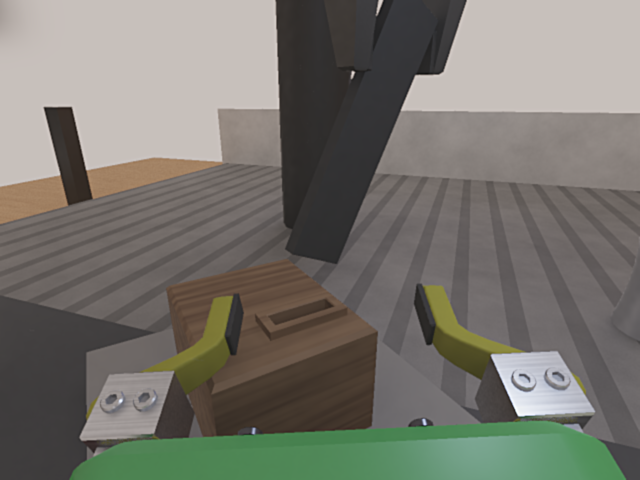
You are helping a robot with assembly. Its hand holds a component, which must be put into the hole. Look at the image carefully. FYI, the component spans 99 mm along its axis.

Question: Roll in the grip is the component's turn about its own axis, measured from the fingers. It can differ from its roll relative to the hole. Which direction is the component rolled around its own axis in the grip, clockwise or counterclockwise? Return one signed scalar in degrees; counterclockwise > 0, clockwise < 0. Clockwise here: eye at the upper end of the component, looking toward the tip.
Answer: -3.2

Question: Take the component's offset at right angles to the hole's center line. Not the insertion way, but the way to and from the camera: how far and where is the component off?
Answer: 5.1 mm too far from the camera

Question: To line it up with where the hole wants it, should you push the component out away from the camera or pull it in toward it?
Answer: Pull in

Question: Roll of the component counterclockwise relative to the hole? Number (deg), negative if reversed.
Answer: 7.1

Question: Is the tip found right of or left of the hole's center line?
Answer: Right

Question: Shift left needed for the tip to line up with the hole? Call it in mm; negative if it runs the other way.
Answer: 4.3

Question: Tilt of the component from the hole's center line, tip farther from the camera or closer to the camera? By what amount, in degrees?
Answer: Closer, 12.1°

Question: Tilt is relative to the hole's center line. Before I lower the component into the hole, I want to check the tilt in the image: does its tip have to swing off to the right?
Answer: Yes

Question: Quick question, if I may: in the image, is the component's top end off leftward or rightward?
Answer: It is off 22.5° rightward.
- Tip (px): (311, 257)
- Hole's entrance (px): (301, 310)
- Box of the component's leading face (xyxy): [284, 249, 337, 264]
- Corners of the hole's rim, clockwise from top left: (267, 314), (325, 297), (334, 305), (275, 324)
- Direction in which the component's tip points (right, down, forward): [-0.37, 0.92, 0.13]
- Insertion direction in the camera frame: [0.00, 0.93, 0.36]
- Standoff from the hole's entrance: 20.4 mm
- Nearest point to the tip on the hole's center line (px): (300, 262)
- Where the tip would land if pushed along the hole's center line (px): (312, 303)
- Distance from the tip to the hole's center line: 6.7 mm
